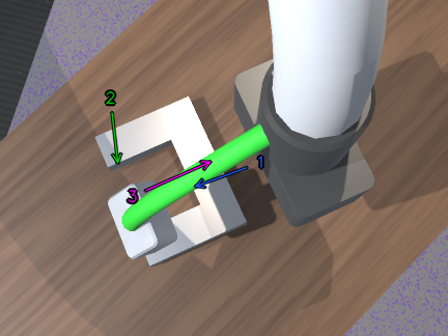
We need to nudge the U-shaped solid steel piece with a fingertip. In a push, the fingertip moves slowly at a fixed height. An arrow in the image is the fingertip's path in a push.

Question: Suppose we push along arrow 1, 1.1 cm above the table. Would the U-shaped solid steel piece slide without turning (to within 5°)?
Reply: No
